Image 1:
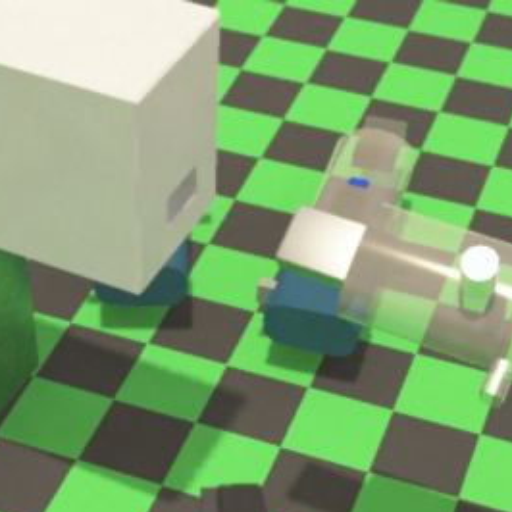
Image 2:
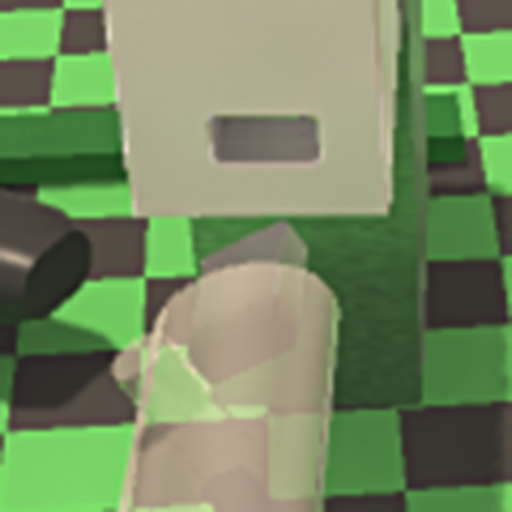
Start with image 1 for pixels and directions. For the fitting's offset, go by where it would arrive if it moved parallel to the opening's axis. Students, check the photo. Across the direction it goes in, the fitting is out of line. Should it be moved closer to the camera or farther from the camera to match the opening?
Closer
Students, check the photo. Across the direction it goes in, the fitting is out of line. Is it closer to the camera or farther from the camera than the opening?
Farther
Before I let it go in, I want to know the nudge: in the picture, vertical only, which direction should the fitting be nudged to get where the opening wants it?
Up
